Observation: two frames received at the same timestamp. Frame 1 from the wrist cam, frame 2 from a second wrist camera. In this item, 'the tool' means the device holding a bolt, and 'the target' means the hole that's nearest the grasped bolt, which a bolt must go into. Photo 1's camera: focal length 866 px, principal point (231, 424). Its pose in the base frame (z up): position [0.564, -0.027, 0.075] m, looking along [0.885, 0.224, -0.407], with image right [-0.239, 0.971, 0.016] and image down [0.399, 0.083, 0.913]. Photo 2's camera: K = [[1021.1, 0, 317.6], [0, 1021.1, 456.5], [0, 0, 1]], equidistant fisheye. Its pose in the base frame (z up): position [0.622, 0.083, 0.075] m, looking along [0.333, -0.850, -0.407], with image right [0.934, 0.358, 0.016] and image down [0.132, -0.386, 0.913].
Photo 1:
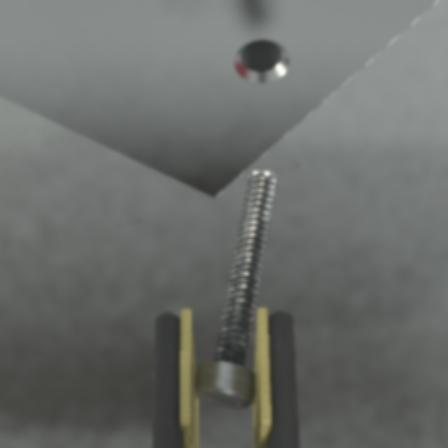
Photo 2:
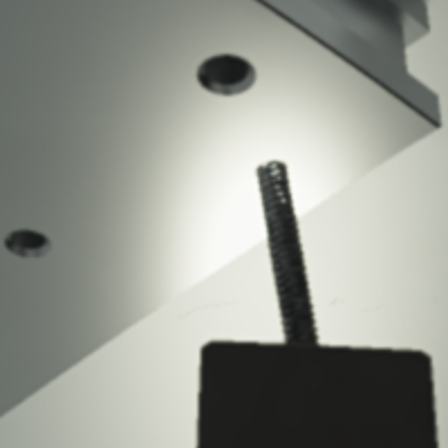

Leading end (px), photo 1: (264, 177)
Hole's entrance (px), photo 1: (261, 61)
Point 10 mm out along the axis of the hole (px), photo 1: (264, 121)
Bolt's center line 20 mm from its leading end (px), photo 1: (237, 321)
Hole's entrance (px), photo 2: (226, 75)
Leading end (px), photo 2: (271, 167)
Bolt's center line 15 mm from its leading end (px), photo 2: (292, 289)
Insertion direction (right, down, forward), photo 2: [-0.02, -0.91, 0.41]
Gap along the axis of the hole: 14 mm
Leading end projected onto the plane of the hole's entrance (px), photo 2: (272, 77)
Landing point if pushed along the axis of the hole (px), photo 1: (260, 93)
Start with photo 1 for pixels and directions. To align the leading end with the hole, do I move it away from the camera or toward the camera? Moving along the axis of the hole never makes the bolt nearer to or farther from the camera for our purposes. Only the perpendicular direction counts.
Toward
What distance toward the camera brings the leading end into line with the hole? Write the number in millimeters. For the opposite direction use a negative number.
5
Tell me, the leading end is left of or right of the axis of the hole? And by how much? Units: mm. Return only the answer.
0 mm
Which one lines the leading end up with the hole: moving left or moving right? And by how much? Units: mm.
0 mm
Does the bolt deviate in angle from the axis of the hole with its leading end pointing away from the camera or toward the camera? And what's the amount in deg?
9.8° toward
